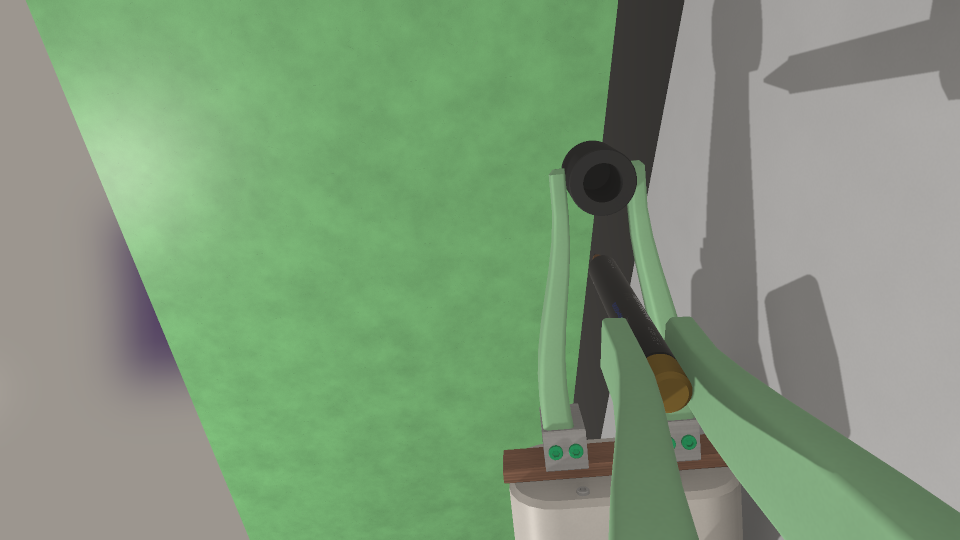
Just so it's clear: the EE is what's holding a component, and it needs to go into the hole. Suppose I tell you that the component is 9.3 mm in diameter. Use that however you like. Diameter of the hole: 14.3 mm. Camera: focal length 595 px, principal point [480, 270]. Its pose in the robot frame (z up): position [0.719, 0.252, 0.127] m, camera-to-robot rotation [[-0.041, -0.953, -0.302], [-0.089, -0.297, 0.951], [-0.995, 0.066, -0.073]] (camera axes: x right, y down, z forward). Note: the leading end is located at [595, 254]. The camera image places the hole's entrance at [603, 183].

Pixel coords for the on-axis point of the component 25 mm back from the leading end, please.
[607, 277]
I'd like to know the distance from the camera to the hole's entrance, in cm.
22.1 cm
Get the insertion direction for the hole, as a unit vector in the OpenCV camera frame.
[0.03, -0.30, 0.95]
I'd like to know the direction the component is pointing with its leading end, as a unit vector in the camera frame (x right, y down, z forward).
[0.04, -0.30, 0.95]
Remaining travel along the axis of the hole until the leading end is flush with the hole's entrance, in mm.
Unclear from nearly end-on: roughly 5 to 28 mm. A look from the side would help.
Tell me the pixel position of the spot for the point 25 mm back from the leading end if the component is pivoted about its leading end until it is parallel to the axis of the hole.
[607, 277]
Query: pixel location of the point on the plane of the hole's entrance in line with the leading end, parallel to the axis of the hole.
[590, 246]
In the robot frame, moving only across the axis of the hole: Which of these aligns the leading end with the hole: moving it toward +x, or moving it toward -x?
+x
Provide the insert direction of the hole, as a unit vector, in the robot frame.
[0.00, 0.99, -0.12]
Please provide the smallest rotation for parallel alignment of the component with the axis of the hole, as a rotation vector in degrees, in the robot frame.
[0, 0, 0]
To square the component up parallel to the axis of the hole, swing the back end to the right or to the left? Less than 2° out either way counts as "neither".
neither
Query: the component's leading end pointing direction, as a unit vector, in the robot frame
[0.00, 0.99, -0.12]
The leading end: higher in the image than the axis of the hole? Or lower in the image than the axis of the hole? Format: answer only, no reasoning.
lower
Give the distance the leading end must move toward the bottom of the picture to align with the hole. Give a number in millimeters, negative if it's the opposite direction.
-23.6
